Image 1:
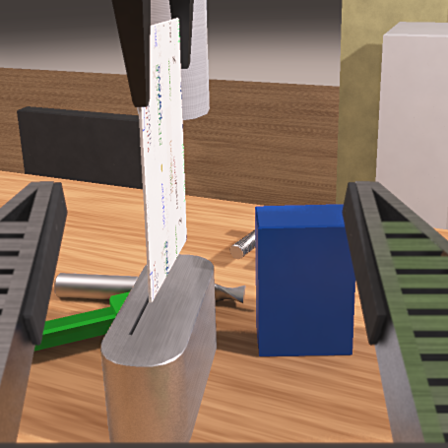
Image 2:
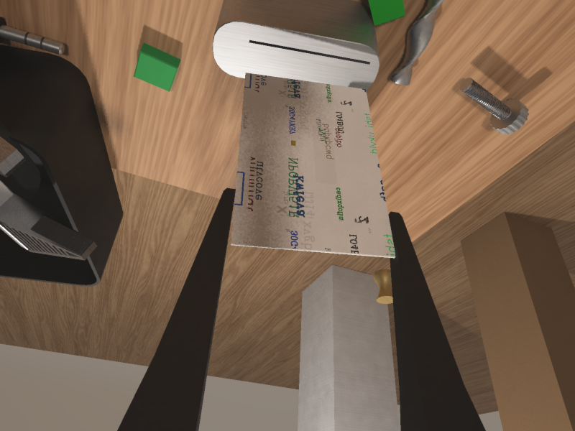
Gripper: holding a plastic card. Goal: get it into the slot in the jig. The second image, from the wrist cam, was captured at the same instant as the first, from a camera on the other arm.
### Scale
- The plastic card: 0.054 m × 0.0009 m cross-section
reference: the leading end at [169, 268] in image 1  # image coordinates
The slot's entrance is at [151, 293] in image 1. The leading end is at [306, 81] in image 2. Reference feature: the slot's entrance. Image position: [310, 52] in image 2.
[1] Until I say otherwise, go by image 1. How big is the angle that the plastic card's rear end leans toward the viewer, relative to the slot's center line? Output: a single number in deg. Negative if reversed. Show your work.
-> Leading end at [169, 268]
50 mm back along its center line: [163, 131]
If it were straight, that would be at [162, 134]
The difference has a component of 2.3 px away from the viewer
At about 0.82 px/mm, that's 2.3 / 0.82 = 2.8 mm
Its rear end leans asin(2.8 / 50) = 3° that way, so its leading end points toward the viewer
Answer: -3
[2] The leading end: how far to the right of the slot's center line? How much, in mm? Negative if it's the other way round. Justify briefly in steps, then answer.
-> Leading end at [169, 268], slot at [151, 293]
Gap along the axis ≈ 10.6 mm
Pushed straight in, it lands at [171, 294]
Its miss has a component of 20.0 px to the right
Scale that way ≈ 2.75 px/mm
Offset = 20.0 / 2.75 = 7.3 mm
Answer: 7.3
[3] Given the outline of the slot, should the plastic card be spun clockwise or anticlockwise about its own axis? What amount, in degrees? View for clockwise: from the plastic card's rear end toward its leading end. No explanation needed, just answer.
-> 0°
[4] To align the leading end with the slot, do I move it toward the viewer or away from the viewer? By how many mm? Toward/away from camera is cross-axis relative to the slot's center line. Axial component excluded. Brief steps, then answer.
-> Image 1: leading end at [169, 268], slot at [151, 293]
Image 2: leading end at [306, 81], slot at [310, 52]
Let g be the gap along the axis, d the offset away from image 1's camera, and s the offset to the right in image 1
s ≈ 7.3 mm
In image 1 it looks 8.2 mm out along the axis: 0.87 g + 0.49 d - 0.01 s = 8.2
In image 2 it looks -1.3 mm across the axis (right is positive): 1.0 d + 0.09 s = -1.3
Solving: g = 10.6 mm, d = -2.0 mm
Answer: 2.0 mm away
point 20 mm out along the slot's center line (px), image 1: [147, 243]
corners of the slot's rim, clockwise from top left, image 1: [166, 260], [169, 260], [132, 333], [129, 332]
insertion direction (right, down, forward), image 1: [0.03, 0.95, 0.32]
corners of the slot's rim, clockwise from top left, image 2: [251, 40], [368, 61], [367, 64], [251, 43]
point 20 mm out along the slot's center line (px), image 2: [309, 80]
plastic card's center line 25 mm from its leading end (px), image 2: [308, 120]
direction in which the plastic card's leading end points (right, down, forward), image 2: [-0.01, -0.82, 0.57]
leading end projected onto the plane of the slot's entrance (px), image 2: [307, 67]
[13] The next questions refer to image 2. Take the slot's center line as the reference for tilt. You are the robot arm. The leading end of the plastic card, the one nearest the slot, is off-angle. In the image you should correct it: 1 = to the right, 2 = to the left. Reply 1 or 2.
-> 1
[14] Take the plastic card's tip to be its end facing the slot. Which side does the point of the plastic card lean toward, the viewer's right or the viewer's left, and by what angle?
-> The viewer's left, 3°
